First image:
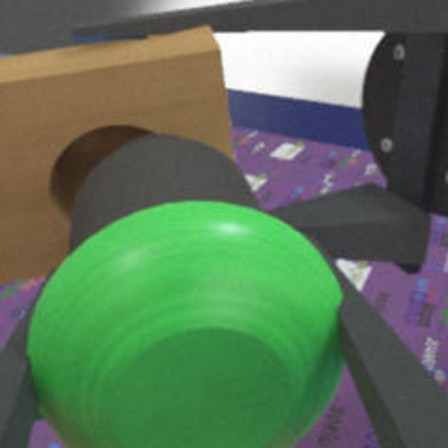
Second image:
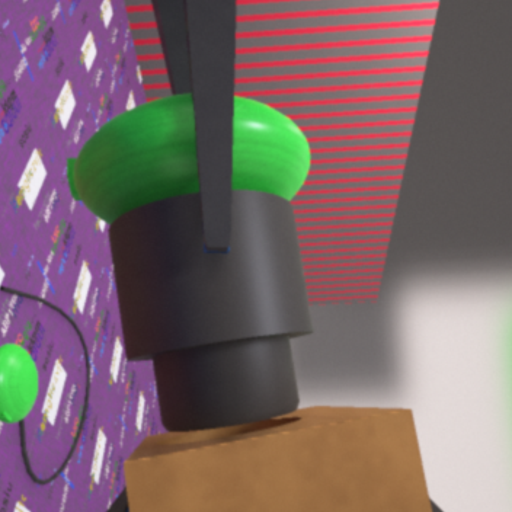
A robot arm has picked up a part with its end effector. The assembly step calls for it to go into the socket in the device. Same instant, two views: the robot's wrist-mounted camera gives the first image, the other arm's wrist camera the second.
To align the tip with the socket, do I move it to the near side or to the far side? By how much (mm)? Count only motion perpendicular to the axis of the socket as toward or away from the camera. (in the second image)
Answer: Far side, 9.2 mm
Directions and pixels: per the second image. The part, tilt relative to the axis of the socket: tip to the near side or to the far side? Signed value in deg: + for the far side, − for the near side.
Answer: 2.6
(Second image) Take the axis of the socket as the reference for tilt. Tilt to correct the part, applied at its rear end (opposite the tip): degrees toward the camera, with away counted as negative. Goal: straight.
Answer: -2.6°
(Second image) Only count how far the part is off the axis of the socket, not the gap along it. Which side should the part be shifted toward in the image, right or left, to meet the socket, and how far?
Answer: Left, 1.0 mm
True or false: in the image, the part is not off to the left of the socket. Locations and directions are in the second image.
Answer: True
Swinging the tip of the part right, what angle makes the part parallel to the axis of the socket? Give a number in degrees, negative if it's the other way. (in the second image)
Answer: 0.4
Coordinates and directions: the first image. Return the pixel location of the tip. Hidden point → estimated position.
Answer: (157, 188)
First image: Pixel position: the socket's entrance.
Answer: (119, 189)
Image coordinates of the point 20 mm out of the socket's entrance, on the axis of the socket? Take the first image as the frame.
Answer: (119, 234)
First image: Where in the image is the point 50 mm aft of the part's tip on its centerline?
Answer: (187, 332)
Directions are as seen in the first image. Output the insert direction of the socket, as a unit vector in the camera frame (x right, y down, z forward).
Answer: [-0.07, -0.31, 0.95]
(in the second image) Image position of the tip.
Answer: (232, 418)
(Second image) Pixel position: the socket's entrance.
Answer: (229, 429)
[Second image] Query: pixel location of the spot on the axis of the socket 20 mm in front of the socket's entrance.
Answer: (216, 345)
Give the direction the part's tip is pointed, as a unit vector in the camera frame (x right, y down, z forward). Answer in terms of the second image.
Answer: [0.16, 0.99, -0.06]
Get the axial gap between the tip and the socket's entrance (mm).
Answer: 2.9 mm
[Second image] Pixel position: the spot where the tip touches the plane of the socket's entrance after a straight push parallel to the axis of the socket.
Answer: (234, 432)
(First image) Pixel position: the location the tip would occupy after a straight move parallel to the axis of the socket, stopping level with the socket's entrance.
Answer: (156, 182)
